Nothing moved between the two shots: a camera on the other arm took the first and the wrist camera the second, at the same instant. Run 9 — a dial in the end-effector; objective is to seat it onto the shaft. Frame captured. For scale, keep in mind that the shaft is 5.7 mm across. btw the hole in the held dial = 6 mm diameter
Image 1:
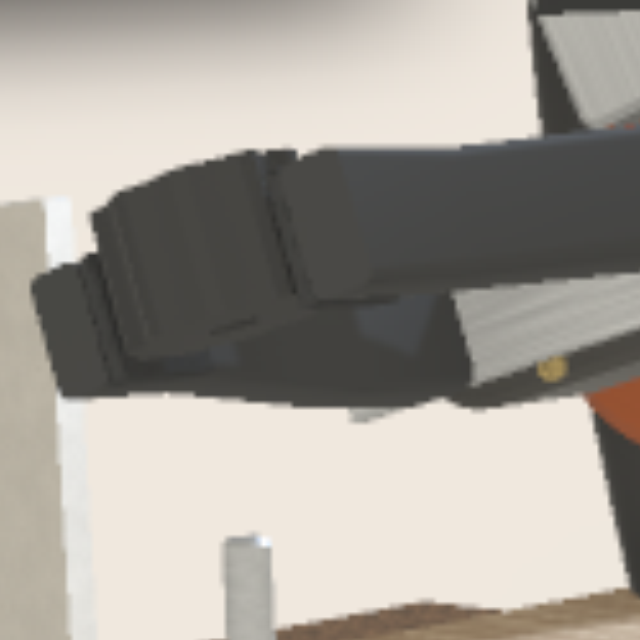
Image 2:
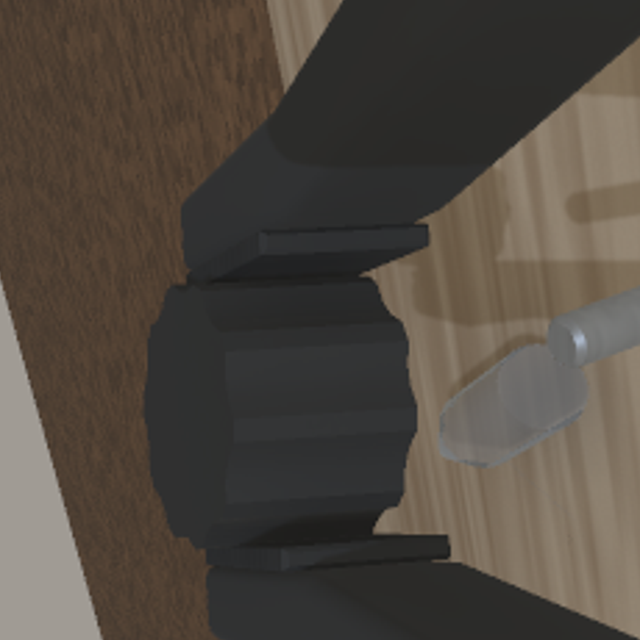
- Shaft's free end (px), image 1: (246, 537)
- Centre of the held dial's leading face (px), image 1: (234, 326)
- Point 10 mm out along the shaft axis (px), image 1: (241, 452)
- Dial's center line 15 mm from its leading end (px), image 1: (199, 203)
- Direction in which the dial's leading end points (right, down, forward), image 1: [0.27, 0.96, -0.06]
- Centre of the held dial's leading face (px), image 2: (349, 405)
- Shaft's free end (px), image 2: (561, 344)
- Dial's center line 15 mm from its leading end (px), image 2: (202, 415)
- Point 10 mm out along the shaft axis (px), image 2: (473, 376)
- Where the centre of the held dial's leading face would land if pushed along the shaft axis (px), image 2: (570, 324)
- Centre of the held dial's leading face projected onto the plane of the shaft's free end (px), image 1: (244, 534)
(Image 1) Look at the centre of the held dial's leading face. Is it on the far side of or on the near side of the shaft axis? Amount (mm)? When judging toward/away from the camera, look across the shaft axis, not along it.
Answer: Far side, 2.9 mm
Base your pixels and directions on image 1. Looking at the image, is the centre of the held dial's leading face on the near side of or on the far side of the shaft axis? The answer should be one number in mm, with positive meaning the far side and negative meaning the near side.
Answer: 2.9
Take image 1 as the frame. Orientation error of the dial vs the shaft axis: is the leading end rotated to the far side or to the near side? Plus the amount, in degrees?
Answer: Near side, 9.3°
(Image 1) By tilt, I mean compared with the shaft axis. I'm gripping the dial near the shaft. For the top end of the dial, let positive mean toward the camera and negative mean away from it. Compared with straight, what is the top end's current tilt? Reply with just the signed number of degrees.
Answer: -9.3
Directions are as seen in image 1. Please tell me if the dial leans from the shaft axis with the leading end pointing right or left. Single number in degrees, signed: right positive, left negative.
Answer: 12.9
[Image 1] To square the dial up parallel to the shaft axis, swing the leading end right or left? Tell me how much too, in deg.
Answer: Left, 12.9°
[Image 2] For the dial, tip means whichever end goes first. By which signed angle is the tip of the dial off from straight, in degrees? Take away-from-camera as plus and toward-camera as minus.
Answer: +1.9°
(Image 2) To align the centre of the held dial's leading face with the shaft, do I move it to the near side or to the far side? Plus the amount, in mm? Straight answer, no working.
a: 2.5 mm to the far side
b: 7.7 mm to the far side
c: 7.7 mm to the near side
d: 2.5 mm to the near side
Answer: a
